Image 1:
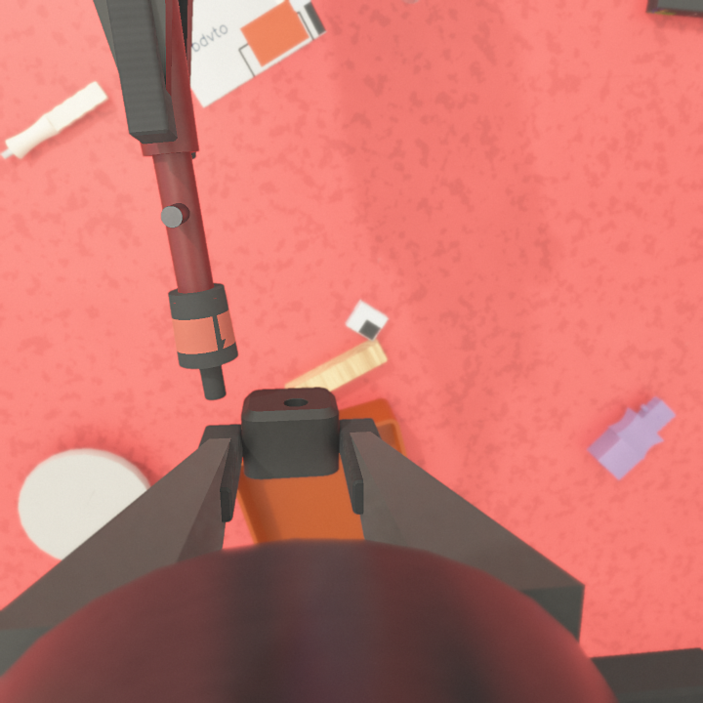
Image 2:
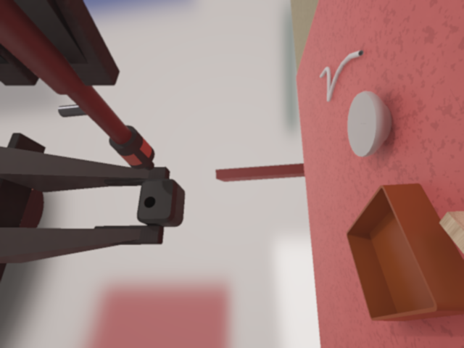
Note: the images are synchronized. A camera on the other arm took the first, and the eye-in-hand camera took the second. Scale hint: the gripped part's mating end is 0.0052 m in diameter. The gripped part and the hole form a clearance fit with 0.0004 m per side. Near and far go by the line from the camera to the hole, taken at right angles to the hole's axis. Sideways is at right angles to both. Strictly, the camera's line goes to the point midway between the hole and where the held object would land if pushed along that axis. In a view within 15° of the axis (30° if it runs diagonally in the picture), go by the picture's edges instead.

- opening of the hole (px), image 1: (295, 402)
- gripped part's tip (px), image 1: (215, 396)
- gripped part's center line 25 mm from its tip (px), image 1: (197, 294)
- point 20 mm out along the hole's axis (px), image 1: (293, 322)
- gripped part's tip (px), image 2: (150, 166)
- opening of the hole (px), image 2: (149, 202)
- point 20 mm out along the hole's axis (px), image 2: (129, 190)
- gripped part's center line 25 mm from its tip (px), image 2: (124, 138)
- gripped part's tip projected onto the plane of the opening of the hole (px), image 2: (152, 168)
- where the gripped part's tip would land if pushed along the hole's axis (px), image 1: (216, 407)

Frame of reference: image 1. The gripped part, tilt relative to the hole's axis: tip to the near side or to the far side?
far side

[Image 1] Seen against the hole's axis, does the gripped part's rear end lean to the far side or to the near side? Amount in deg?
2° to the near side

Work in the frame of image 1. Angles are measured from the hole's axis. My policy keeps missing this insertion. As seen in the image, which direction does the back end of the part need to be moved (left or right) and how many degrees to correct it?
Right, 6 degrees

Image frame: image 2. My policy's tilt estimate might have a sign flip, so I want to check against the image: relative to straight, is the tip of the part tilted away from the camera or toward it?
The tip is tilted toward the camera.

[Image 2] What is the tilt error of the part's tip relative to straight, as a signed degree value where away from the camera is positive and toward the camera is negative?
-5°
